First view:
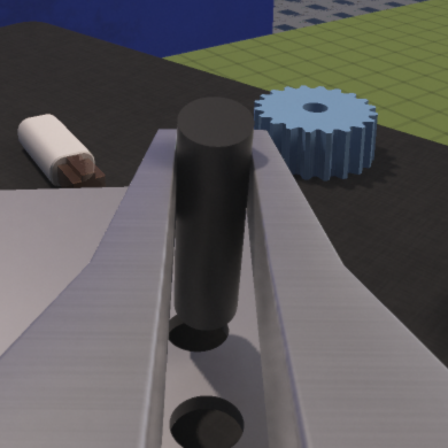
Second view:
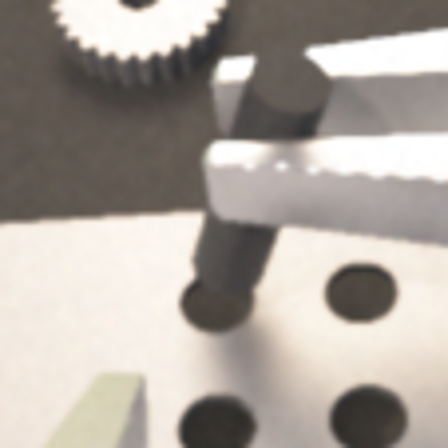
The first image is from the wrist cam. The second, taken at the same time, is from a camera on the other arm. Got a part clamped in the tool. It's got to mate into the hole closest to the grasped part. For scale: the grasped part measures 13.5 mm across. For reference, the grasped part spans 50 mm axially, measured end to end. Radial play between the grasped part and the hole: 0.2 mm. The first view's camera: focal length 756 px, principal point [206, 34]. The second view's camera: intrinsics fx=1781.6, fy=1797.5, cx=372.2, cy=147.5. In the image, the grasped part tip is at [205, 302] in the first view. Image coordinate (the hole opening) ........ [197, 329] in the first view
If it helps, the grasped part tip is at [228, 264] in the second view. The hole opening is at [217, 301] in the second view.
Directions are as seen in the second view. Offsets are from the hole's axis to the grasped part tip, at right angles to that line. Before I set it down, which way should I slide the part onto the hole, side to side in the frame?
Left
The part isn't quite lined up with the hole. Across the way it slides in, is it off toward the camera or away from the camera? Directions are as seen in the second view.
away
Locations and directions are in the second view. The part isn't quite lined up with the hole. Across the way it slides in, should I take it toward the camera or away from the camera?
toward
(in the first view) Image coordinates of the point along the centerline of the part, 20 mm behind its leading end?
[209, 237]
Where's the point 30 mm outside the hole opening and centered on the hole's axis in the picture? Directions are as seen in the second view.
[199, 199]
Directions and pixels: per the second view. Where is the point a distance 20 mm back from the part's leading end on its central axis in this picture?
[251, 195]
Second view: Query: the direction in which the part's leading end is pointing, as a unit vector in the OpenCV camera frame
[-0.26, 0.62, 0.74]
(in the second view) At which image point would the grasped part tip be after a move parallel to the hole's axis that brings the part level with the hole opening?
[233, 293]
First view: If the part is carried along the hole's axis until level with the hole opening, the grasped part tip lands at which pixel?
[205, 338]
